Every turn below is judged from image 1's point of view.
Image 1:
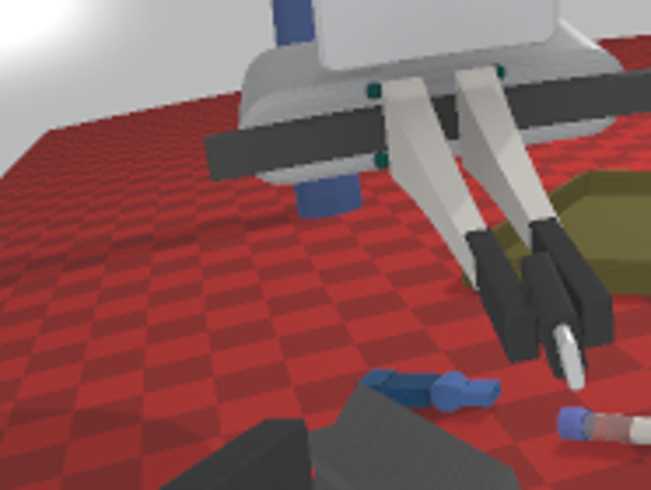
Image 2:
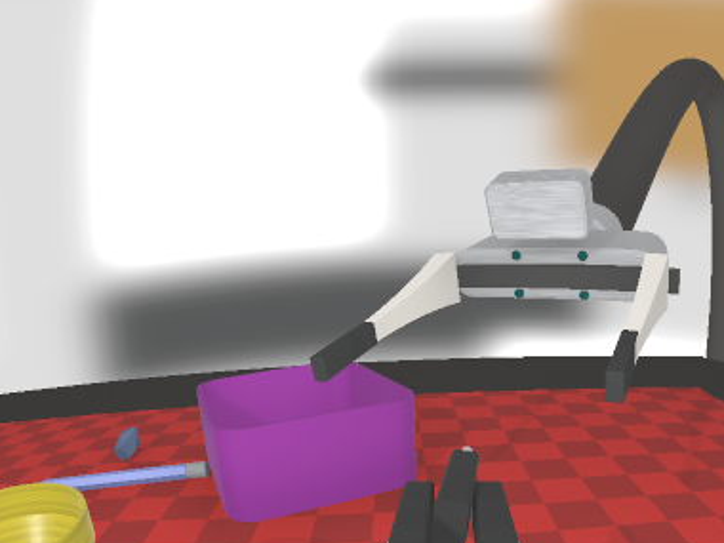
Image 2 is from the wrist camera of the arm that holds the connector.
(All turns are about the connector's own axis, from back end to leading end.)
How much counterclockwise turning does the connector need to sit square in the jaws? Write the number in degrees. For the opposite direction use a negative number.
-6
